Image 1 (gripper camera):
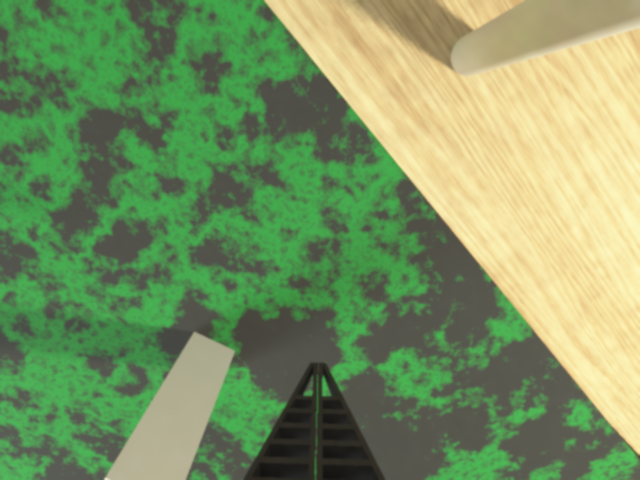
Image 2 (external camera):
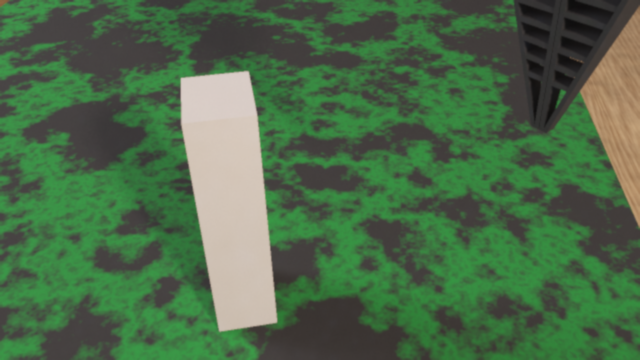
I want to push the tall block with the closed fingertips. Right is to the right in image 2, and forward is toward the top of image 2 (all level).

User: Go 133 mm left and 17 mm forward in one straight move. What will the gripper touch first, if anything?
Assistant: The tall block
